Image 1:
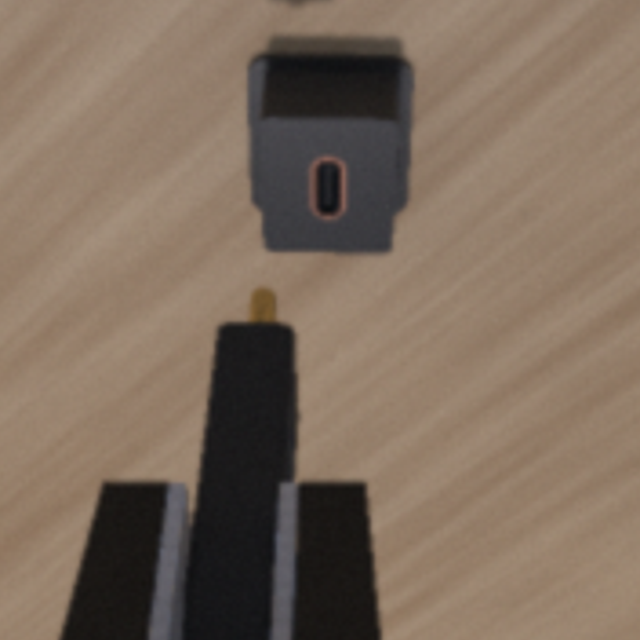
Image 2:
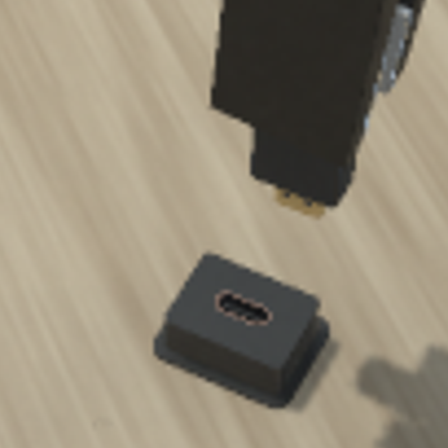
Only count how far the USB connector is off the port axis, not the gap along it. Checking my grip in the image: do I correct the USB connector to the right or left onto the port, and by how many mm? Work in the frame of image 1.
Right, 6 mm

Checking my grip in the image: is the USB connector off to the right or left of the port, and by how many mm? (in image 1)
Left, 6 mm

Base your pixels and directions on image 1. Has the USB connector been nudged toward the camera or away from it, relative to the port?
Toward it

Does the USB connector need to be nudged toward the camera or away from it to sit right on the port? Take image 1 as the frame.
Away from it
